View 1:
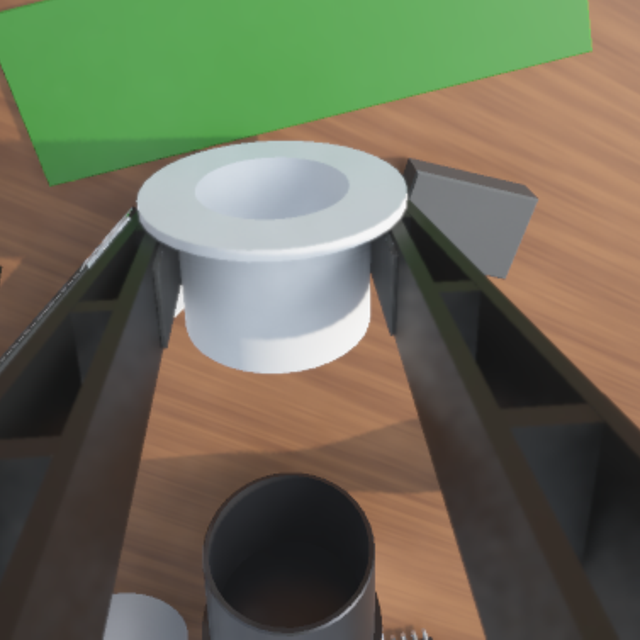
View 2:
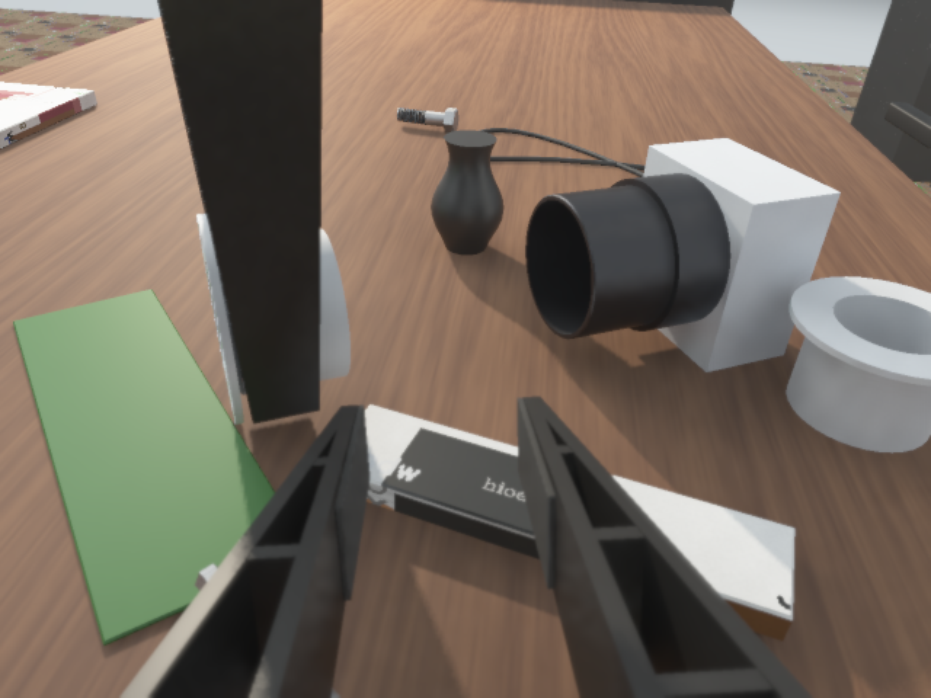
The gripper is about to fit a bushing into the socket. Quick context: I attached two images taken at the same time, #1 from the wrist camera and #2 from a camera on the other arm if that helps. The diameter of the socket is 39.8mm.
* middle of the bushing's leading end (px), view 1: [278, 311]
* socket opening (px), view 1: [288, 542]
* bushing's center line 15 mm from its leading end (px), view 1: [275, 248]
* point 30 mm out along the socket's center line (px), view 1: [284, 446]
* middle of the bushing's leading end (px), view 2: [332, 303]
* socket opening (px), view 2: [556, 268]
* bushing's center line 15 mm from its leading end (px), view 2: [274, 312]
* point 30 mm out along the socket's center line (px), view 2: [461, 282]
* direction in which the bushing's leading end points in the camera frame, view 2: [0.93, -0.17, 0.33]
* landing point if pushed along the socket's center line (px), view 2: [556, 268]
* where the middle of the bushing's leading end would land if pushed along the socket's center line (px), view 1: [288, 542]
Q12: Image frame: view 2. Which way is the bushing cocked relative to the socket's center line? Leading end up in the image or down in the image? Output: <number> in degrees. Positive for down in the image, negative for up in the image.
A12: 0
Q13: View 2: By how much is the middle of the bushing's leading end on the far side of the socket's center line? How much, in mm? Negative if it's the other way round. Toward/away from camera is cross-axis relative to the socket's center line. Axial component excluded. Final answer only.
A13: 0.1
